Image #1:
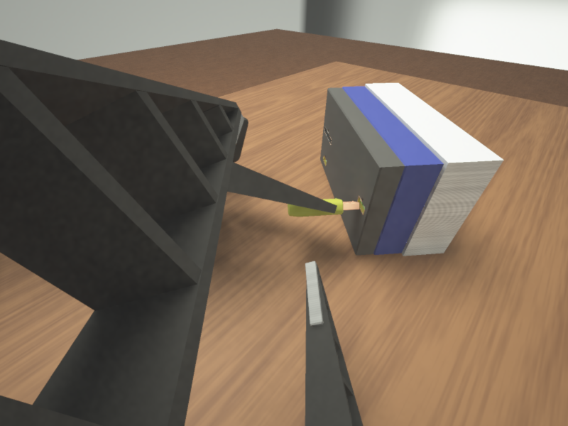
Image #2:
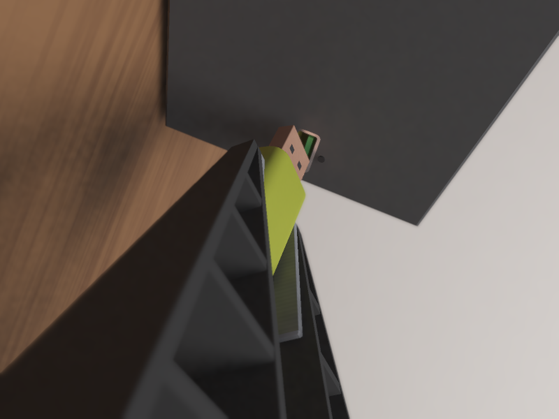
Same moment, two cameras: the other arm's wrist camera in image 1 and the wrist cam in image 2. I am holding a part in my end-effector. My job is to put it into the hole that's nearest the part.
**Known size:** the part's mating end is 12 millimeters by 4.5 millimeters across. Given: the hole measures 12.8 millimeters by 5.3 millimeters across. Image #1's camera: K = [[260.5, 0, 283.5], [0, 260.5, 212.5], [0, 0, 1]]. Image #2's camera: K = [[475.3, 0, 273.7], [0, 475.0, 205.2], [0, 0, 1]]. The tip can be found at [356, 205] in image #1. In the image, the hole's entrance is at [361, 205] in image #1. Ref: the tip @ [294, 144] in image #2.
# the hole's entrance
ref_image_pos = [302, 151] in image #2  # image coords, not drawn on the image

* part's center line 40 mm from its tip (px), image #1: [299, 208]
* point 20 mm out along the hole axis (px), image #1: [332, 206]
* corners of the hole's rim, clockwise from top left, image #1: [358, 196], [364, 208], [363, 214], [357, 202]
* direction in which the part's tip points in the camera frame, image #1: [1.00, -0.06, 0.07]
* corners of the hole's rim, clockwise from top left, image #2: [298, 130], [317, 137], [305, 170], [288, 163]
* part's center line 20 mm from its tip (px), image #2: [268, 197]
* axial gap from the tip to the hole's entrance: 2 mm
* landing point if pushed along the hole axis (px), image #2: [296, 140]
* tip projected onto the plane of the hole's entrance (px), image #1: [359, 205]

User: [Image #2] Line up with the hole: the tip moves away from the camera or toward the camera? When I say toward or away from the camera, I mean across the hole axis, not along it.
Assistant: away

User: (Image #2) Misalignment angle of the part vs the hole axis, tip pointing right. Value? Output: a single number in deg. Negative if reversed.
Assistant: 0

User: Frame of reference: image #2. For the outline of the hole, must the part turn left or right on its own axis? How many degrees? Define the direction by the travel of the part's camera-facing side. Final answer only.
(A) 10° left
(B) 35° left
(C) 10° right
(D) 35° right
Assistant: D

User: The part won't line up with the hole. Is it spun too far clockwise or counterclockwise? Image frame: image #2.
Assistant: It's spun 35° too far counterclockwise.
